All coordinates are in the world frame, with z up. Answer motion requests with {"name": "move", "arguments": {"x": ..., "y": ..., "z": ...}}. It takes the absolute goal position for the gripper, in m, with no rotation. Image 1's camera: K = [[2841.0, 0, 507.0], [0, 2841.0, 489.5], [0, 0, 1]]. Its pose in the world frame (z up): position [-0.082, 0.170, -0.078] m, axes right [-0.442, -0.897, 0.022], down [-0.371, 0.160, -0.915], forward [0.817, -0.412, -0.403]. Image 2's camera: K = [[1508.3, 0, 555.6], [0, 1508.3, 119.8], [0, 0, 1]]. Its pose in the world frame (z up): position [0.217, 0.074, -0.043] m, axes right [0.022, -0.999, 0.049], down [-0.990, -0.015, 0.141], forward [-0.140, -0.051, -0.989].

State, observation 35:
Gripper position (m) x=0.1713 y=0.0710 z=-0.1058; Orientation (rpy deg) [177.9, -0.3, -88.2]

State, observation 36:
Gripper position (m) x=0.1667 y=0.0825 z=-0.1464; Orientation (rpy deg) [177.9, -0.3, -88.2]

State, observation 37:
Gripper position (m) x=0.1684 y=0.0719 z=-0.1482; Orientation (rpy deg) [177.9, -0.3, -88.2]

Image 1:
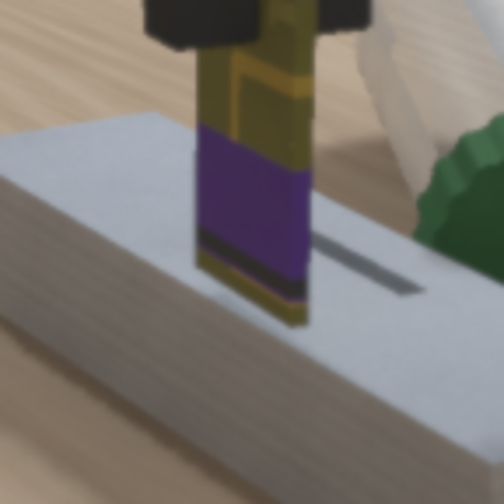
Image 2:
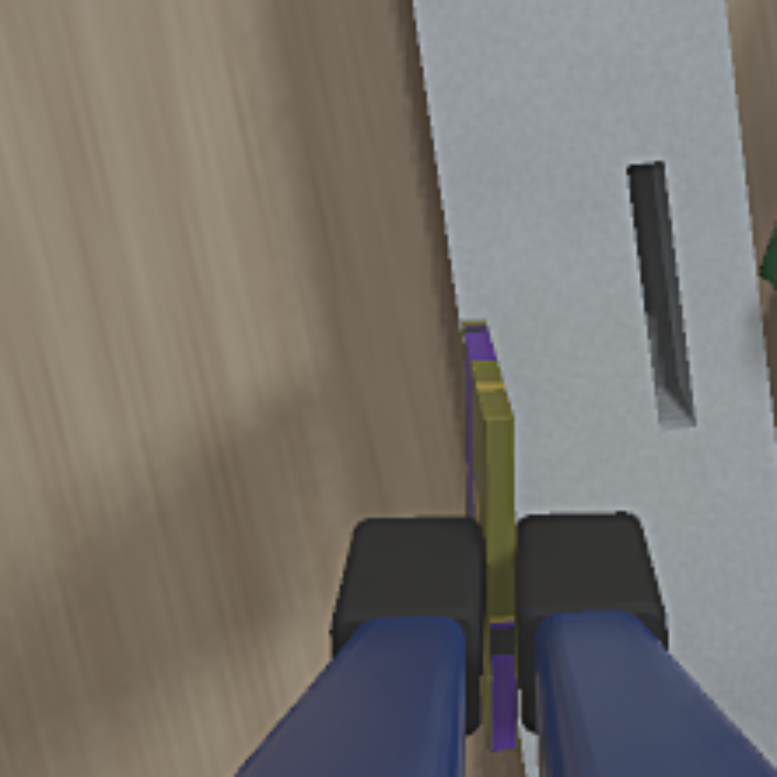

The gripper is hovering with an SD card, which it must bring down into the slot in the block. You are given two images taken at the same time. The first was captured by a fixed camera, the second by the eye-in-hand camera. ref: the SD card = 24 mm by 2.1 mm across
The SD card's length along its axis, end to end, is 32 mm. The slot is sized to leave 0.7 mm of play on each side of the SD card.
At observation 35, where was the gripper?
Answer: x=0.1713 y=0.0710 z=-0.1058
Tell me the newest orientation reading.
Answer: [177.9, -0.3, -88.2]
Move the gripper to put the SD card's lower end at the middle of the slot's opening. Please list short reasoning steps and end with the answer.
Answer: Now at x=0.1684 y=0.0719 z=-0.1482
Move by x=0.0136 y=-0.0168 z=-0.0027
x: 0.1684 + 0.0136 = 0.1820
y: 0.0719 - 0.0168 = 0.0551
z: -0.1482 - 0.0027 = -0.1509
Answer: {"name": "move", "arguments": {"x": 0.1820, "y": 0.0551, "z": -0.1509}}
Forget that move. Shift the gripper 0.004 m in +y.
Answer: {"name": "move", "arguments": {"x": 0.1684, "y": 0.0759, "z": -0.1482}}
